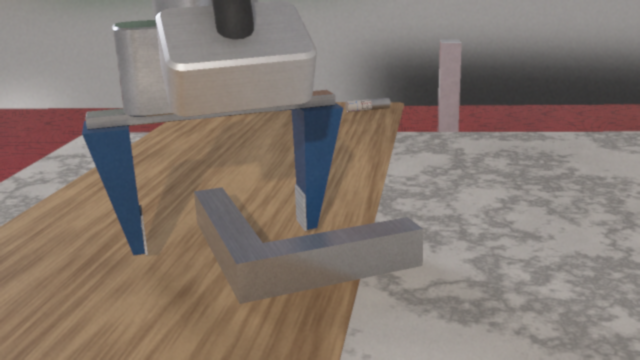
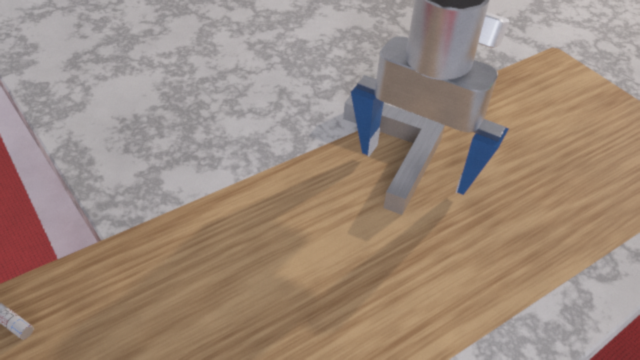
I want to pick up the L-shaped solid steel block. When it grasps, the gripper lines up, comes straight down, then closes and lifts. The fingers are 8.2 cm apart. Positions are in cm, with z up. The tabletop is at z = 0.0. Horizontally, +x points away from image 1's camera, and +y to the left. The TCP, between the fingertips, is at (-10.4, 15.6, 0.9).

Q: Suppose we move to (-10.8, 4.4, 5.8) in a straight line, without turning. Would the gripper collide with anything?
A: No.
